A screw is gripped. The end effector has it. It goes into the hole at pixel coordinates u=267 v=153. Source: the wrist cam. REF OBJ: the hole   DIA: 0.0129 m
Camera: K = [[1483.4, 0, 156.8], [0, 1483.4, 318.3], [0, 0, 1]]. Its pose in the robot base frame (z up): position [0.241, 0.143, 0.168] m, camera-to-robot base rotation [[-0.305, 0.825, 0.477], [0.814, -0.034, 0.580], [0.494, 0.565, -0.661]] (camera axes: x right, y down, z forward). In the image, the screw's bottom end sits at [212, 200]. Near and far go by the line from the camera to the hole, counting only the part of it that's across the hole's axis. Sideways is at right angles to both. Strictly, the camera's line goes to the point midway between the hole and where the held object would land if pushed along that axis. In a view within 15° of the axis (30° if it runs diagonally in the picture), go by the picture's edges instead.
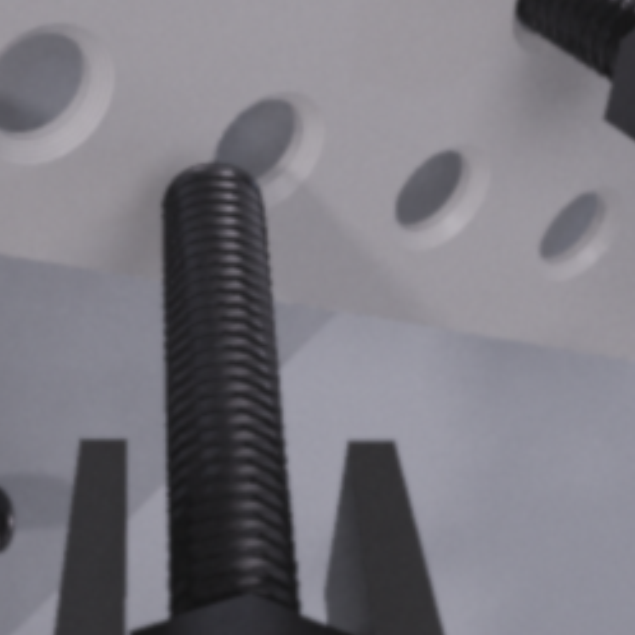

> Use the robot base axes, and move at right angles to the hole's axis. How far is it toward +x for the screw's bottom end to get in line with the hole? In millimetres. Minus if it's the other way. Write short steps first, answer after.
Move toward the bottom of the picture ≈ -8.4 mm, along [0.86, -0.52, 0.00]
Move further from the camera ≈ 8.4 mm, along [0.52, 0.86, 0.00]
x: -8.4 × 0.86 + 8.4 × 0.52 = -2.9 mm
Answer: -2.9
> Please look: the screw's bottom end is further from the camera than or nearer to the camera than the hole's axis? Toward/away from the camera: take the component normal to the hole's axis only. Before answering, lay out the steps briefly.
Tip at [212, 200], hole at [267, 153]
Gap along the axis ≈ 6.5 mm
Pushed straight in, it lands at [183, 171]
Its miss has a component of 48.5 px nearer to the camera
Scale that way ≈ 5.79 px/mm
Offset = 48.5 / 5.79 = 8.4 mm
Answer: nearer
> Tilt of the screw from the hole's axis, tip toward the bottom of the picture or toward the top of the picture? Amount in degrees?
24° up
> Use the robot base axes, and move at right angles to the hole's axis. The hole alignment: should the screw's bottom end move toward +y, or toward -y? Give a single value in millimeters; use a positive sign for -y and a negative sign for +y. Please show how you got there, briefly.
Move toward the bottom of the picture ≈ -8.4 mm, along [0.86, -0.52, 0.00]
Move further from the camera ≈ 8.4 mm, along [0.52, 0.86, 0.00]
y: -8.4 × -0.52 + 8.4 × 0.86 = 11.6 mm
Answer: -11.6
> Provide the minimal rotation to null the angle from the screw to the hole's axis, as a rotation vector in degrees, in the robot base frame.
[-26, -13, 0]
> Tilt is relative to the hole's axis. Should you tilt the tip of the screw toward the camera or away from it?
toward
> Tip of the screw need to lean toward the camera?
Yes
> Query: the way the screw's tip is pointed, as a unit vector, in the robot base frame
[-0.22, 0.44, -0.87]
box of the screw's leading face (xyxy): [162, 160, 262, 238]
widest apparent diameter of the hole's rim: 106 px
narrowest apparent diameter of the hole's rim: 72 px
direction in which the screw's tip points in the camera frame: [-0.01, -0.69, 0.73]
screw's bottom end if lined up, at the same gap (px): [297, 180]
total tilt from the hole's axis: 29°
